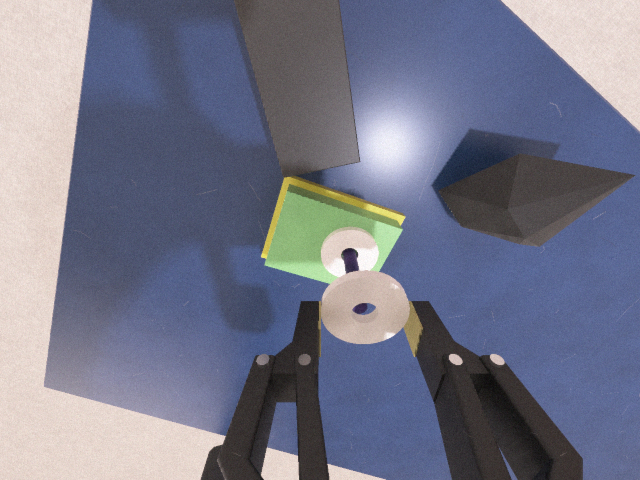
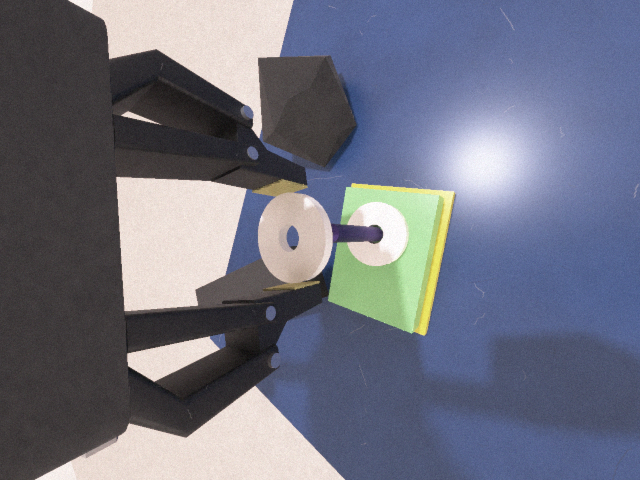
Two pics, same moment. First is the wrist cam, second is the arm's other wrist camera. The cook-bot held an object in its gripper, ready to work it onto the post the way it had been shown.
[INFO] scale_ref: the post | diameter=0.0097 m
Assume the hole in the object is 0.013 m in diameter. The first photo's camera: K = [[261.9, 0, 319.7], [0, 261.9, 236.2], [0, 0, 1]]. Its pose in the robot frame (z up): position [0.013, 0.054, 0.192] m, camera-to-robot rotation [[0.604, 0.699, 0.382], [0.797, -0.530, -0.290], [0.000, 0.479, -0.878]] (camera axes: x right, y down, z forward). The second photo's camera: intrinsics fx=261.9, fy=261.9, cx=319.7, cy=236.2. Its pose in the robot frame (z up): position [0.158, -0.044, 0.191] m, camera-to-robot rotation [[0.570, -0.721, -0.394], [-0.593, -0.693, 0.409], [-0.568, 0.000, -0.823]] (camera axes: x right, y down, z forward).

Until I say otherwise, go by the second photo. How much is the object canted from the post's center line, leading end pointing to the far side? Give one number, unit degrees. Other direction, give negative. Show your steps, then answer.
Leading end at [296, 237]
10 mm back along its center line: [281, 238]
If it were straight, that would be at [282, 237]
The difference has a component of 0.3 px to the far side
At about 1.62 px/mm, that's 0.3 / 1.62 = 0.2 mm
Its rear end leans asin(0.2 / 10) = 1° that way, so its leading end points to the near side
Answer: -1
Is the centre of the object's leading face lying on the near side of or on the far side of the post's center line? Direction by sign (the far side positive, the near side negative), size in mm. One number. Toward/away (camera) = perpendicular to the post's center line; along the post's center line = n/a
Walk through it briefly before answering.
The second photo: leading end at [296, 237], post at [328, 233]
The first photo: leading end at [363, 305], post at [359, 310]
Let g be the gap along the axis, d the offset away from the second photo's camera, and s the offset downward in the second photo
s ≈ 2.3 mm
In the second photo it looks 15.6 mm out along the axis: 0.54 g + 0.84 d - 0.01 s = 15.6
In the first photo it looks -2.1 mm out along the axis: 0.71 g - 0.66 d - 0.26 s = -2.1
Solving: g = 9.5 mm, d = 12.5 mm
Answer: +12.5
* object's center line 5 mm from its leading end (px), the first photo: [364, 312]
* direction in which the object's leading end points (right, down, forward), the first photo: [0.04, -0.46, 0.89]
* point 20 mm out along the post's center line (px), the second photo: [303, 232]
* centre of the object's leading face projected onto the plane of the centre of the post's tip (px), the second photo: [308, 237]
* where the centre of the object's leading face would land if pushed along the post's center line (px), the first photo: [360, 292]
